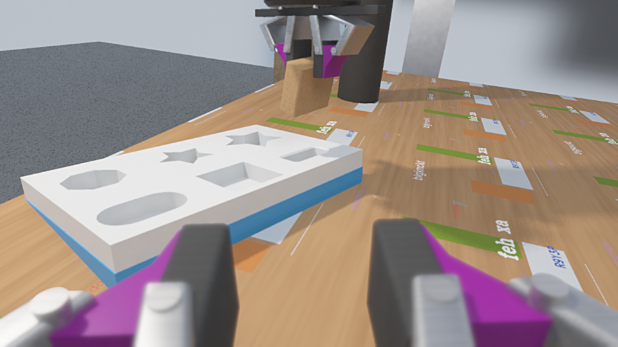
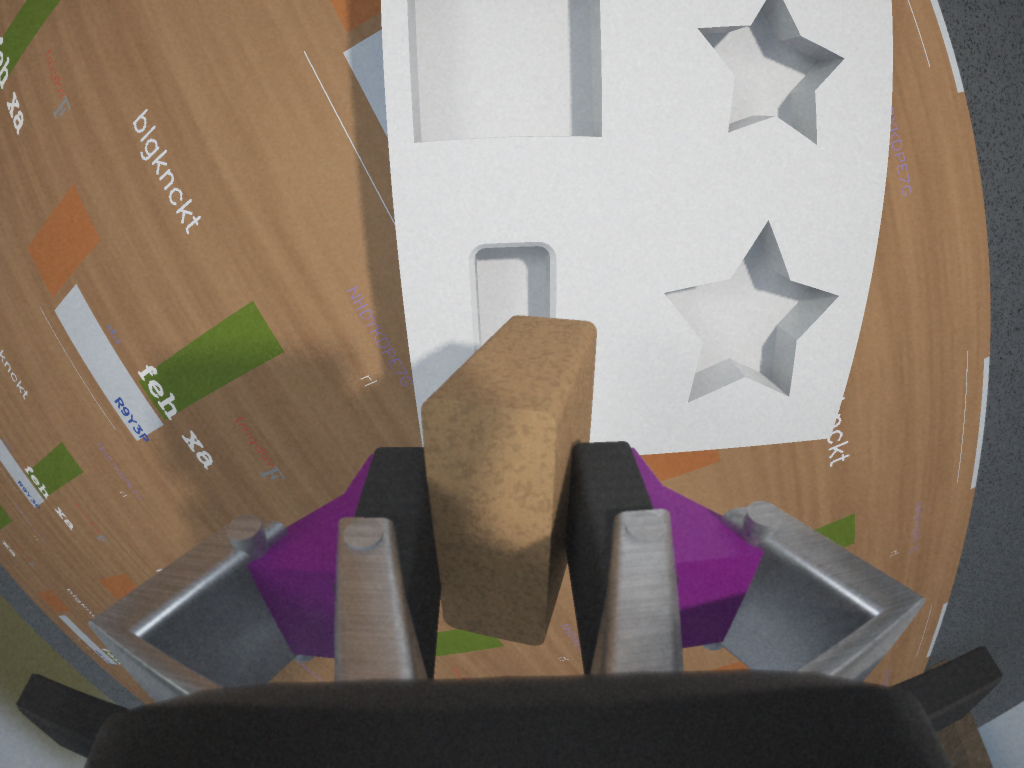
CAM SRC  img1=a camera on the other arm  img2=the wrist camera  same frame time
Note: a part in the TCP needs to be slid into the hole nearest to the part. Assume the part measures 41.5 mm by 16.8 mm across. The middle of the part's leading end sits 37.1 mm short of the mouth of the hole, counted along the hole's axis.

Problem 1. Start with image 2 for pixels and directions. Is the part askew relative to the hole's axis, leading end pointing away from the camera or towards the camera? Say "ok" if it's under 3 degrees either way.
Away
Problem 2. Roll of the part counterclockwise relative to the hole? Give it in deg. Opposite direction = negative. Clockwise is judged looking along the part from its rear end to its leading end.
-1
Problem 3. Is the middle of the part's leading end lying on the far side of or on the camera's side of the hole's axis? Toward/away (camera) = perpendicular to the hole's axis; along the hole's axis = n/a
Far side
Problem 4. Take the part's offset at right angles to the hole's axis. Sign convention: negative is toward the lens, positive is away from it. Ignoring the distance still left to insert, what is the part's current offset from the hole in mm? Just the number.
5
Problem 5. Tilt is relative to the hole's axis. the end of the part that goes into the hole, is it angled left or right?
right
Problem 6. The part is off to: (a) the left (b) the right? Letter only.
b
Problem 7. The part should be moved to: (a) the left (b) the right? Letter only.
a
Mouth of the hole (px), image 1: [306, 153]
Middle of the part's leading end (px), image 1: [304, 107]
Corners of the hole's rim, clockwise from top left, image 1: [279, 157], [314, 145], [331, 150], [296, 161]
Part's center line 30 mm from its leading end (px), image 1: [311, 72]
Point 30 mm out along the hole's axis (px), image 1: [306, 117]
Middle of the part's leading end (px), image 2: [549, 419]
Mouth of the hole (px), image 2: [514, 330]
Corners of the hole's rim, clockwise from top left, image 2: [473, 249], [550, 247], [550, 401], [483, 404]
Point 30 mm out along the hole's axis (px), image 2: [519, 385]
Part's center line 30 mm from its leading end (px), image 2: [506, 507]
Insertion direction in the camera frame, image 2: [-0.03, -0.47, 0.88]
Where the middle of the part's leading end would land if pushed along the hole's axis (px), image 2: [535, 343]
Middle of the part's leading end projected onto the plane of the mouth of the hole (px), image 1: [304, 151]
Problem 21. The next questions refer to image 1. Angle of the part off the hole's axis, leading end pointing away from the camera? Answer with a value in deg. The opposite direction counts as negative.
16
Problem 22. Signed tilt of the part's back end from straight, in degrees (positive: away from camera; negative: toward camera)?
-16°
